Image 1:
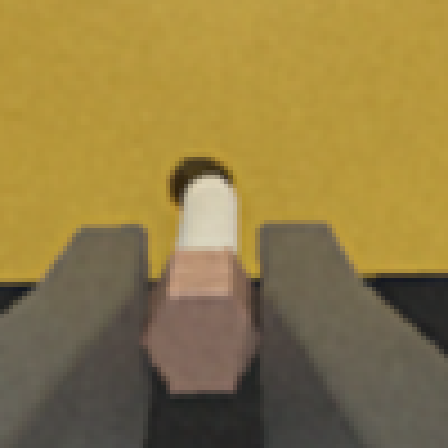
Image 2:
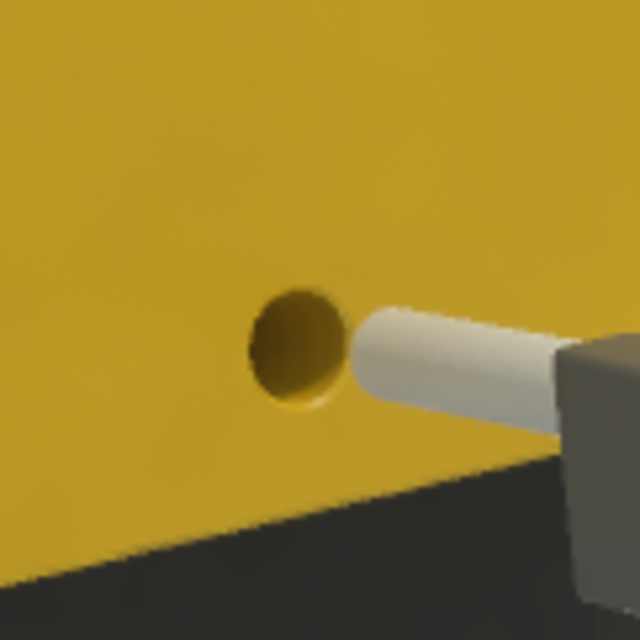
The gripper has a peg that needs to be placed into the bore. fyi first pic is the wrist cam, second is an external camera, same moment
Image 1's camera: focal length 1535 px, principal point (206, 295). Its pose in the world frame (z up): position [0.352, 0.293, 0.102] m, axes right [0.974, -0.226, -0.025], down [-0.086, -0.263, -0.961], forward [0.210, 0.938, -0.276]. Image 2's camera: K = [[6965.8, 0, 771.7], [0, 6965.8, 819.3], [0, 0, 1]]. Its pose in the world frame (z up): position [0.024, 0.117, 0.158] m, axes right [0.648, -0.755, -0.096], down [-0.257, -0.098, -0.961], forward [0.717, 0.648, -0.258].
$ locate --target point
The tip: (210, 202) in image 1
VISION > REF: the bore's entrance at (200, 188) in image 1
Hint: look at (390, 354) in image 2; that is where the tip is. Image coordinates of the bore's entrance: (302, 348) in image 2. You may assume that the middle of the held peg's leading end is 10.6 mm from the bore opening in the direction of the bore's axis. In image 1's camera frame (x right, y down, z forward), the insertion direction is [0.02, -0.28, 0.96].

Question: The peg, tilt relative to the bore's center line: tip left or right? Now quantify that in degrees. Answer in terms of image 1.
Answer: 0.0°
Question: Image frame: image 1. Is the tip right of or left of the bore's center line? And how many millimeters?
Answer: Right, 1 mm
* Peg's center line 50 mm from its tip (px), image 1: (203, 309)
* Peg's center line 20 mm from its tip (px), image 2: (533, 381)
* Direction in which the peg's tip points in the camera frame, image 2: [-0.58, -0.16, 0.80]
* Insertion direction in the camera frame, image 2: [-0.58, -0.16, 0.80]
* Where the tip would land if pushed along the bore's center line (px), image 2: (317, 339)
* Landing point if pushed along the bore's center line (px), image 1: (211, 186)
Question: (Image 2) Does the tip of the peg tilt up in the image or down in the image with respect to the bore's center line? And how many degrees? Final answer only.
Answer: 0.0°
